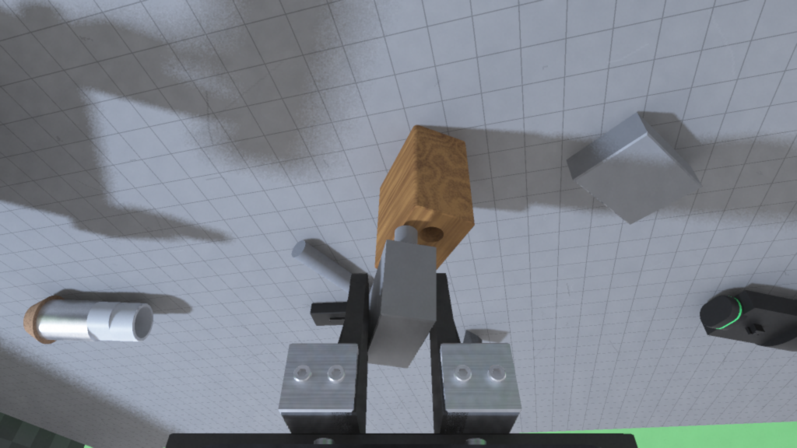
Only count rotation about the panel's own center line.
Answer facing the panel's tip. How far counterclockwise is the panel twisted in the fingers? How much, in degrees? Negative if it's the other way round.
12
